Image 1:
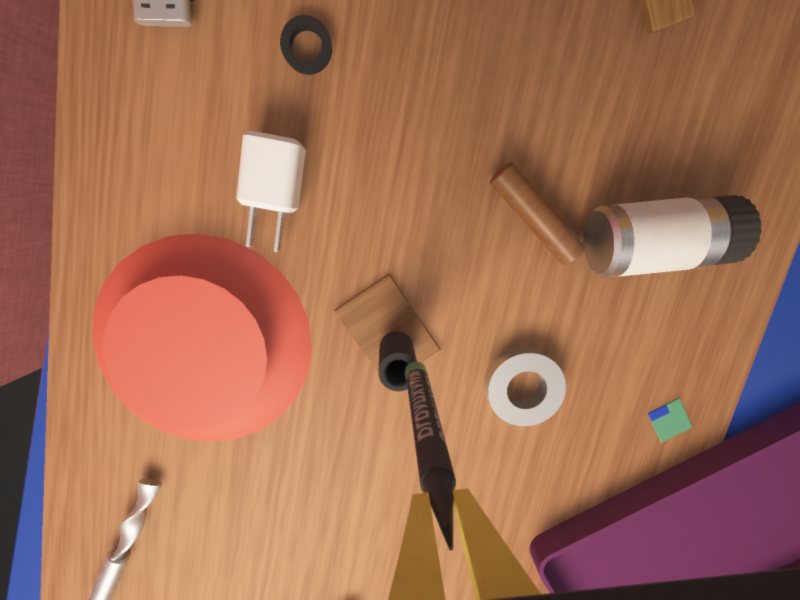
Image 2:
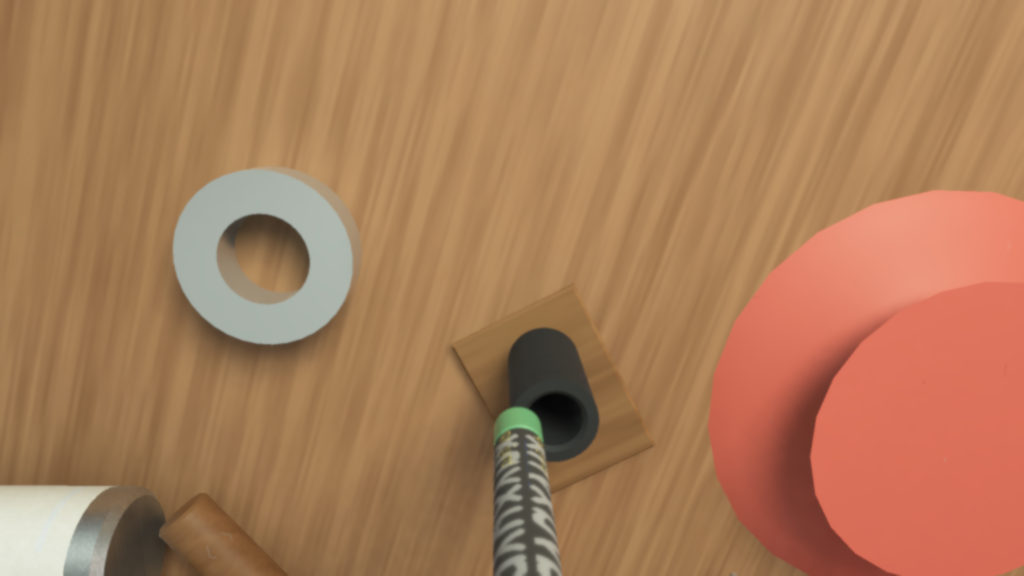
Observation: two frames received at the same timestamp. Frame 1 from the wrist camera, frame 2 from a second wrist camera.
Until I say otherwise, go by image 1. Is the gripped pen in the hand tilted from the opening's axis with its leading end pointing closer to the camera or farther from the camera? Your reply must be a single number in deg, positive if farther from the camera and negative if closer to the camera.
0
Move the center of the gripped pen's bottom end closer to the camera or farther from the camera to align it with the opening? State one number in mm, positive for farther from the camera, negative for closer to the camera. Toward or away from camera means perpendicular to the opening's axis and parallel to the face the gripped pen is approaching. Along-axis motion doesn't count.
0.2
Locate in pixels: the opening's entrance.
x=398, y=372
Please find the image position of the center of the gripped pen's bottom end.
x=415, y=370
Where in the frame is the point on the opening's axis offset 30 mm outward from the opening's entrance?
x=401, y=403
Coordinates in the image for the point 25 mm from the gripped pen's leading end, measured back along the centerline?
x=420, y=395
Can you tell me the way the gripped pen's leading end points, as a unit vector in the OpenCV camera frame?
[-0.02, -0.20, 0.98]
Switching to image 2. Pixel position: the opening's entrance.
x=554, y=421
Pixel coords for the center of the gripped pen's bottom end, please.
x=517, y=426
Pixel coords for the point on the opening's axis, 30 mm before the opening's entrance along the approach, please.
x=570, y=505
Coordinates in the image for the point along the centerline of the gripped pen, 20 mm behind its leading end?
x=520, y=479
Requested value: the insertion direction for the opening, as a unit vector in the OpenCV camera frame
[-0.02, -0.24, 0.97]
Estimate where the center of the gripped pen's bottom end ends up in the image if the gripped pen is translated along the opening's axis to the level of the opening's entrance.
x=517, y=423
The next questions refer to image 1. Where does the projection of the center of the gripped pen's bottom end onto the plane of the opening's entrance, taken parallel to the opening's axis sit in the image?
x=415, y=369
